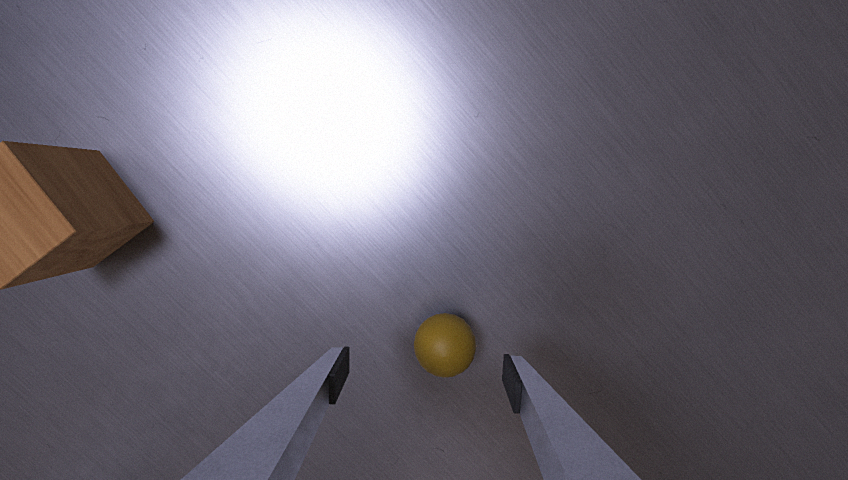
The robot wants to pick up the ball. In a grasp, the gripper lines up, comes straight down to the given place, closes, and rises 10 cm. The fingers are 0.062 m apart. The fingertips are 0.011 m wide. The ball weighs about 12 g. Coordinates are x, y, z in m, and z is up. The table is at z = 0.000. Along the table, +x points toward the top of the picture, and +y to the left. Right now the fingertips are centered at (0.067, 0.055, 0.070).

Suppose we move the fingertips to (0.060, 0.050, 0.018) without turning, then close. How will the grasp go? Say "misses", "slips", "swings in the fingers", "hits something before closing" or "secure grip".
secure grip

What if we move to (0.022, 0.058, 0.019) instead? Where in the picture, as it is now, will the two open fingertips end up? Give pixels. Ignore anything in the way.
(368, 393) and (478, 399)

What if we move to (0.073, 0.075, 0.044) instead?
(321, 323) and (451, 329)

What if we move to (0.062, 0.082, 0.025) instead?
(318, 330) and (435, 335)

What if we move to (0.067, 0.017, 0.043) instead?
(442, 334) and (573, 340)

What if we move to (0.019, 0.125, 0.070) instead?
(192, 463) and (335, 471)

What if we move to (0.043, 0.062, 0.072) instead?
(335, 418) and (486, 426)

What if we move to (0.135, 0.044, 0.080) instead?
(369, 192) and (546, 198)
